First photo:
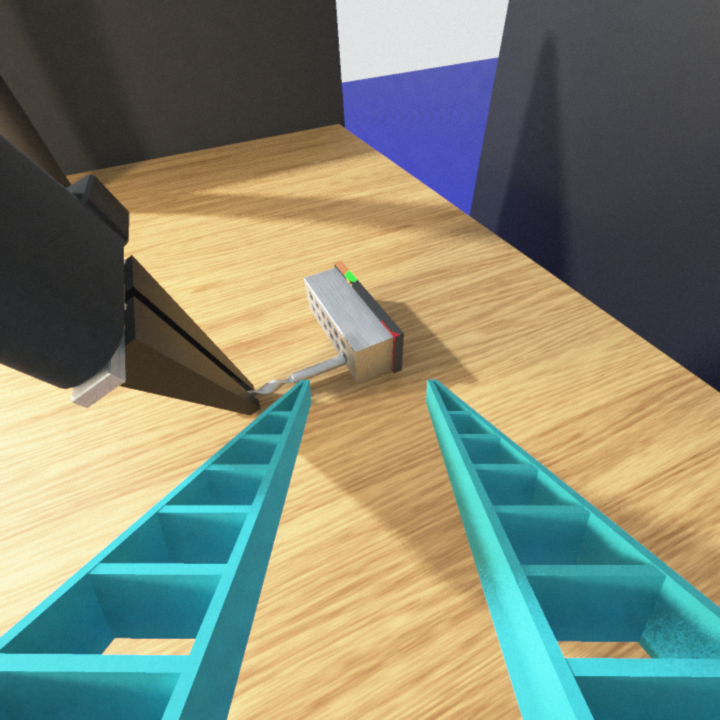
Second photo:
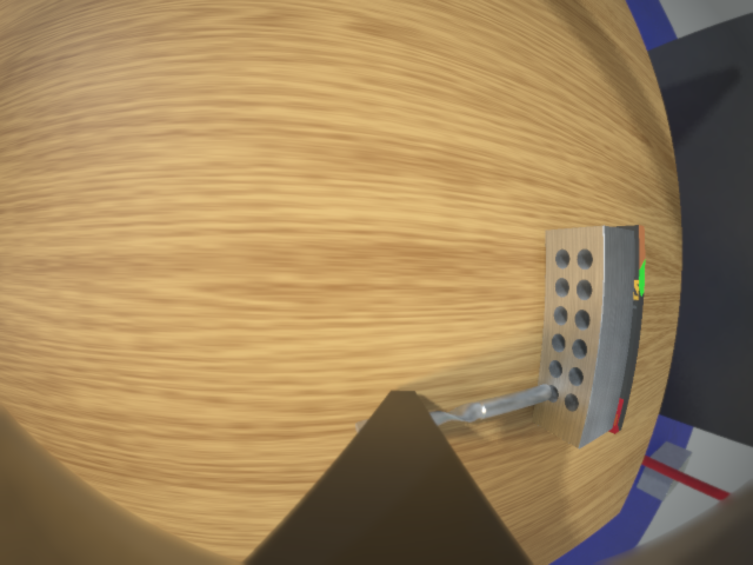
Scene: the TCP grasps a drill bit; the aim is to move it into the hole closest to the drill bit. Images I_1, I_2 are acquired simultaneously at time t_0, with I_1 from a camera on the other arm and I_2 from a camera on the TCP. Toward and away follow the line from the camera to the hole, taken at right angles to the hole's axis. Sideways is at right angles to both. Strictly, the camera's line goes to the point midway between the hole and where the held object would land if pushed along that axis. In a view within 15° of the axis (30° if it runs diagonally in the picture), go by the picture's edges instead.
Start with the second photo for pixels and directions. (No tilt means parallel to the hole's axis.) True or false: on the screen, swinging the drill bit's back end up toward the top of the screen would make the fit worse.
True
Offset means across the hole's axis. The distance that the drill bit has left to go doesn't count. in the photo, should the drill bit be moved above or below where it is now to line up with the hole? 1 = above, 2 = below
2
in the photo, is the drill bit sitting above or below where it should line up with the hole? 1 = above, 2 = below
1
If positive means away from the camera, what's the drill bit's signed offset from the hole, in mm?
+2.6 mm
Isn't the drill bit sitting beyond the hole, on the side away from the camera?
Yes
